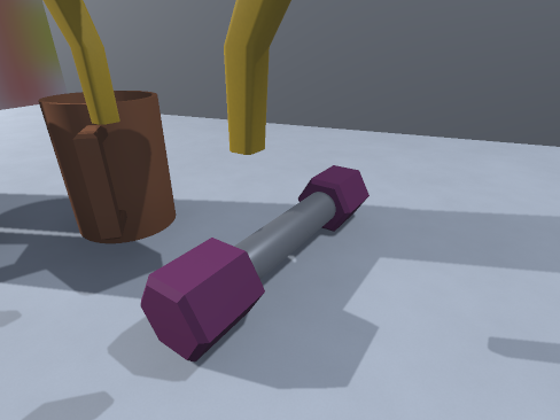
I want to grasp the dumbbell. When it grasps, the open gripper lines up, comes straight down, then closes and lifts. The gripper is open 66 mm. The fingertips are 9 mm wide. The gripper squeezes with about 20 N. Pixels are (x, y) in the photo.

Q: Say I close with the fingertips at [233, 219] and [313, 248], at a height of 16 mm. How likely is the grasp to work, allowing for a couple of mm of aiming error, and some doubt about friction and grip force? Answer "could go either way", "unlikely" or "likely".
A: likely
